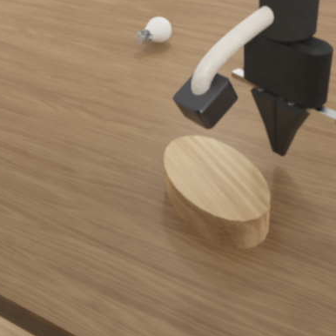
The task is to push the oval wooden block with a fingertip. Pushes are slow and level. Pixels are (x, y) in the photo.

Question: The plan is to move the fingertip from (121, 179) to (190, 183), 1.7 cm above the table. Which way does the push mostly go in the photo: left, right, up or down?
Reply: right

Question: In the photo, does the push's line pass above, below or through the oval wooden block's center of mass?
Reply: Through it

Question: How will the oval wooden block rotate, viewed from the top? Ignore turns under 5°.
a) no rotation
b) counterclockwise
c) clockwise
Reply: a
